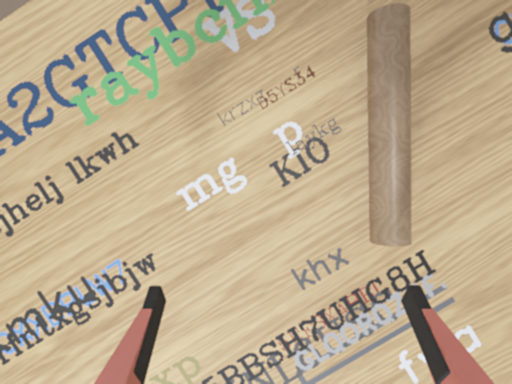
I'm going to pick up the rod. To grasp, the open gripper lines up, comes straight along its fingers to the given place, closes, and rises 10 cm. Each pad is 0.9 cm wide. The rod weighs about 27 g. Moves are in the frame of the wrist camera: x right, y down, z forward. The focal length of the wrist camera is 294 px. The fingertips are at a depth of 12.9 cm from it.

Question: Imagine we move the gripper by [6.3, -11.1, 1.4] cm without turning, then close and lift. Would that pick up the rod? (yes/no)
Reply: no
